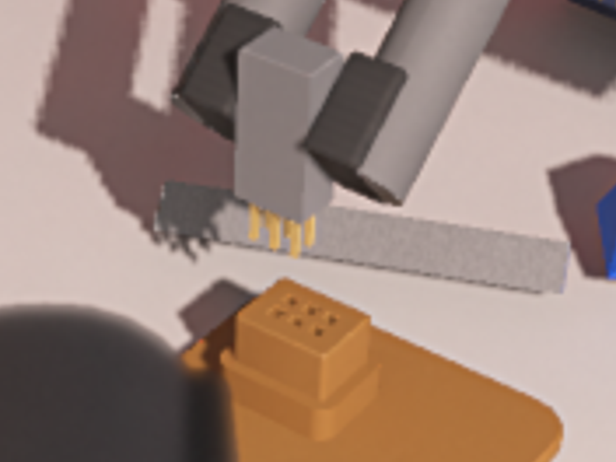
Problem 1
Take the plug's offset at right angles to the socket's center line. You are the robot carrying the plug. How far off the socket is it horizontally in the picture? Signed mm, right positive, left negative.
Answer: -4 mm
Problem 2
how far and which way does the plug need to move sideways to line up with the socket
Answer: 4 mm right
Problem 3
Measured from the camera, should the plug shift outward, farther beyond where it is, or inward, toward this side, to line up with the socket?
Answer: Inward
